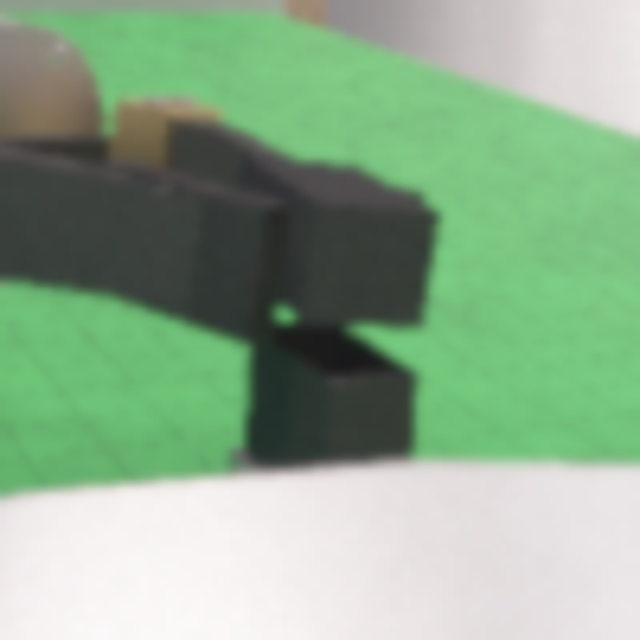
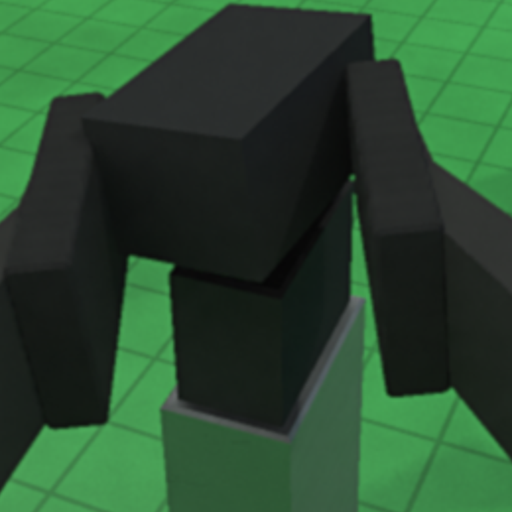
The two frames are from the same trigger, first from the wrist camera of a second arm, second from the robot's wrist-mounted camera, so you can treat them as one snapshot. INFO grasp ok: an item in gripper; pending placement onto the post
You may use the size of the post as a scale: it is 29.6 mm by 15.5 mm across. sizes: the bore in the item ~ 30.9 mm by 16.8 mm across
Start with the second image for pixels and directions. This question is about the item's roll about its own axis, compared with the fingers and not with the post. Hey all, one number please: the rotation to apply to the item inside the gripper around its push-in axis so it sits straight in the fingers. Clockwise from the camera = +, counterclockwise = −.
-29°

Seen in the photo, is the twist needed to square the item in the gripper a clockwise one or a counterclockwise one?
It's a counterclockwise twist.

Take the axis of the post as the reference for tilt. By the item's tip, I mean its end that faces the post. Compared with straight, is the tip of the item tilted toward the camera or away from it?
The tip is tilted 3° toward the camera.

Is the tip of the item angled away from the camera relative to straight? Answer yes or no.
no

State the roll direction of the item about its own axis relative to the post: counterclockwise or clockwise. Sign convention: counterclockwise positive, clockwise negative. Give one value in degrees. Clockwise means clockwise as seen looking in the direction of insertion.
-6

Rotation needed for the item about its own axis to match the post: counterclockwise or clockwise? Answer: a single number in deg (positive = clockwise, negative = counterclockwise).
-6

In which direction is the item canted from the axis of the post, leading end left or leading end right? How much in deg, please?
right, 6°

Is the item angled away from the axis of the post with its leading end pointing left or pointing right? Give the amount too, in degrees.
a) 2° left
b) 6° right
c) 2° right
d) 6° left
b

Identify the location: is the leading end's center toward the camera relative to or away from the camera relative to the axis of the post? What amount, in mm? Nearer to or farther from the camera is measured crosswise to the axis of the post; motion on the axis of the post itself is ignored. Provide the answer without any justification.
toward, 4.2 mm

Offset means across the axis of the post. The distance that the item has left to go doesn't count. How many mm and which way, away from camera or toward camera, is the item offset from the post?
4.2 mm toward the camera.

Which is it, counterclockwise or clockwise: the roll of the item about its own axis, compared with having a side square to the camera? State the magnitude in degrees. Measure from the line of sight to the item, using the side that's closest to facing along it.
clockwise, 32°
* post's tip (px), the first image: x=331, y=347
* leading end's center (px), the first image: x=320, y=294
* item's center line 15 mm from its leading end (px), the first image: x=334, y=204
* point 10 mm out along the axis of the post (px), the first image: x=334, y=287
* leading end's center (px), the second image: x=253, y=195
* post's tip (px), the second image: x=266, y=224
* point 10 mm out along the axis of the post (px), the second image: x=265, y=161
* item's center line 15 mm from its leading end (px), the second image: x=238, y=91
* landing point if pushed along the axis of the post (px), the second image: x=254, y=242
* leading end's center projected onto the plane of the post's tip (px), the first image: x=317, y=338
